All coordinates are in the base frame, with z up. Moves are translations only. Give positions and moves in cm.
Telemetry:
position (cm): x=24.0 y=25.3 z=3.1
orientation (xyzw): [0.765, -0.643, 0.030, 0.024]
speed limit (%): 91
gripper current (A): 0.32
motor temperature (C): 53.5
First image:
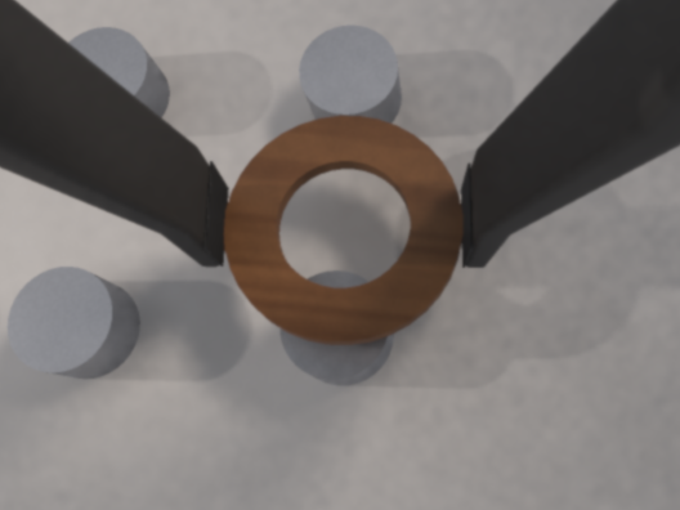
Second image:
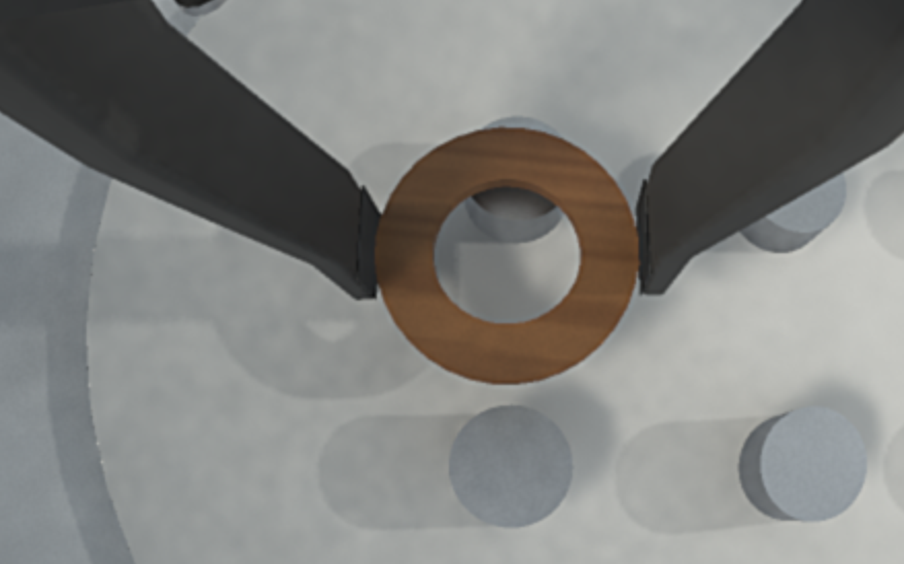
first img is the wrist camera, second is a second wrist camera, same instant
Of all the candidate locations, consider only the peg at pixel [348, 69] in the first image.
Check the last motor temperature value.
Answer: 53.5 C
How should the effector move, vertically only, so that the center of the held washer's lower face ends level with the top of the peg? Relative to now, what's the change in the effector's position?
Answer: x=0.0 y=0.0 z=-0.4
